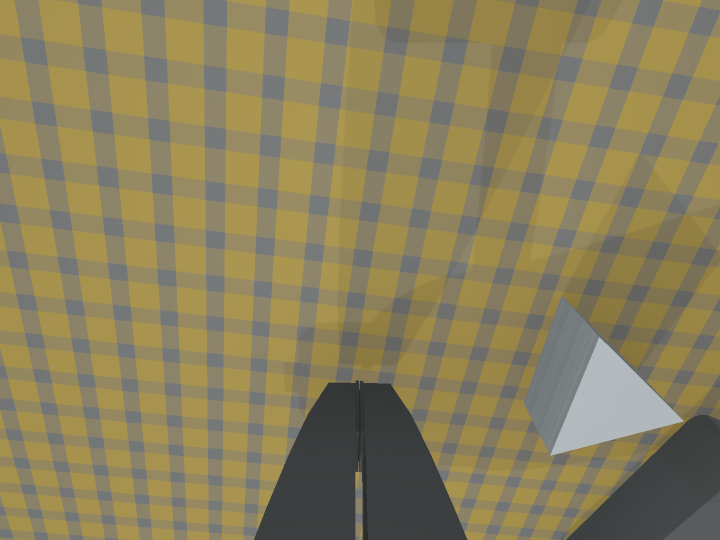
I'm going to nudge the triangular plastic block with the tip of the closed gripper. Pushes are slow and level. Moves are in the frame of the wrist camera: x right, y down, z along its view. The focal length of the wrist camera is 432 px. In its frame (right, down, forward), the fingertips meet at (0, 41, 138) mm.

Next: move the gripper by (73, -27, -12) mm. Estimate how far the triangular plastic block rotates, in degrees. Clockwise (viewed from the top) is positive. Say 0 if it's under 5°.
28

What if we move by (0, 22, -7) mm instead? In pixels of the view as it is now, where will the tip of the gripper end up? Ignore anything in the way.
(358, 479)

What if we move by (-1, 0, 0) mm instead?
(356, 400)

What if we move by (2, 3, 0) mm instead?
(363, 410)
